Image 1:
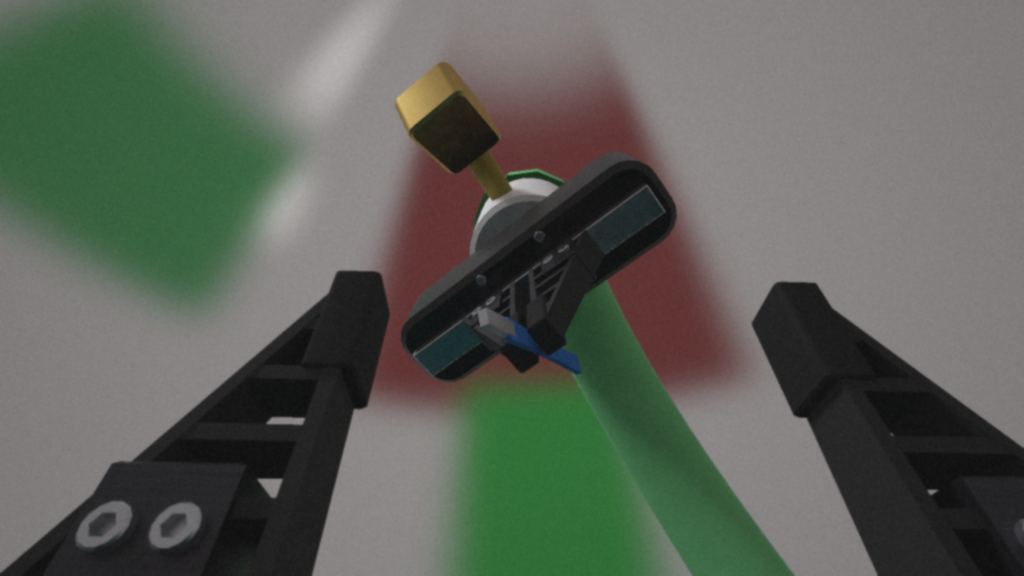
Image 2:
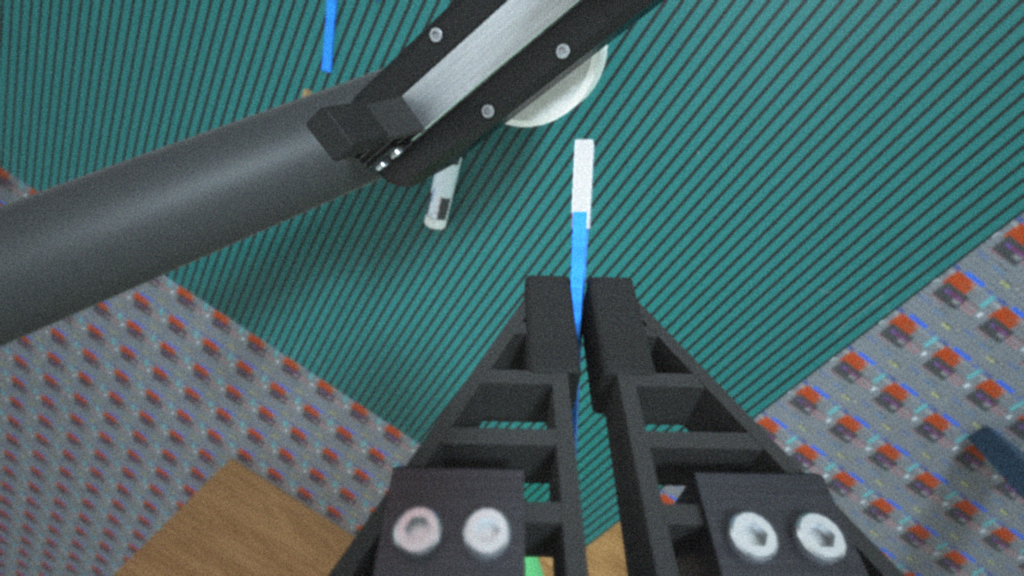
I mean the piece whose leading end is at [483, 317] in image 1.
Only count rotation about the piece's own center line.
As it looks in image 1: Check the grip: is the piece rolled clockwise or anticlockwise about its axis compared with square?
Clockwise
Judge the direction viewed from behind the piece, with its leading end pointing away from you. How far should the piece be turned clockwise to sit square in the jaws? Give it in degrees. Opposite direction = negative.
13
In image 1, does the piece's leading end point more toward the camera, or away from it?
Toward
